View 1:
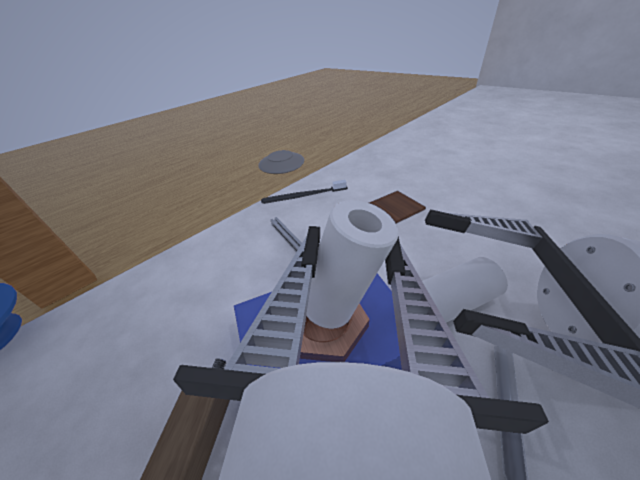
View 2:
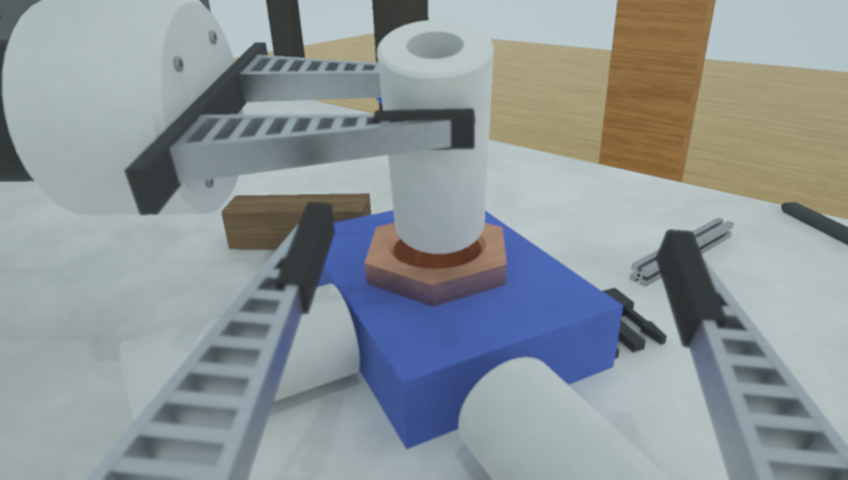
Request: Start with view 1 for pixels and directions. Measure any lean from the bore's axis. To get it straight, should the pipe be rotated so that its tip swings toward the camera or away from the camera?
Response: Toward the camera
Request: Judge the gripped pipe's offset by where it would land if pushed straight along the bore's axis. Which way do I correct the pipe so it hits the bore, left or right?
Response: left
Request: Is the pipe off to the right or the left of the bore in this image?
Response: The right
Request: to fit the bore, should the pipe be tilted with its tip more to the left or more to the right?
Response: right
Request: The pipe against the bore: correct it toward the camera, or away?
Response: toward the camera
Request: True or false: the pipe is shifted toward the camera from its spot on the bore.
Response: False
